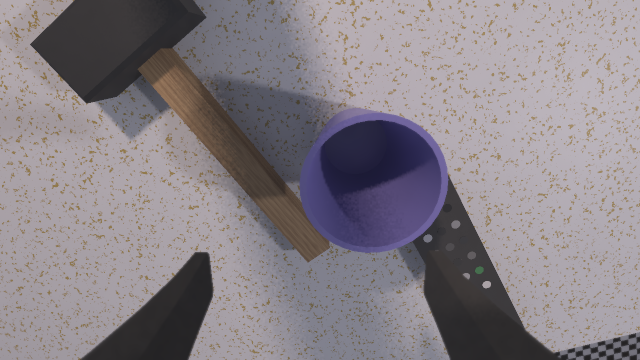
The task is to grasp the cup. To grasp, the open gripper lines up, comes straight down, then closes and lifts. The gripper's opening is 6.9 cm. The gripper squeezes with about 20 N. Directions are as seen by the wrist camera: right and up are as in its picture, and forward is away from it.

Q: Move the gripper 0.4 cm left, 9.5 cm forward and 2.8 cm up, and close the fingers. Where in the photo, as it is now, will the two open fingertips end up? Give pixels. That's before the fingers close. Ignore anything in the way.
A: (252, 183) and (372, 183)

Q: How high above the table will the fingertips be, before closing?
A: 8.0 cm

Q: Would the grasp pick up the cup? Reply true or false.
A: true

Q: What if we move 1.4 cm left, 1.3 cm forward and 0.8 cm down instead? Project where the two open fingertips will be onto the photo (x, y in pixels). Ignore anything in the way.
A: (182, 284) and (375, 282)

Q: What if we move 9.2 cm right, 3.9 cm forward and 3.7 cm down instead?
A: (454, 335) and (614, 334)
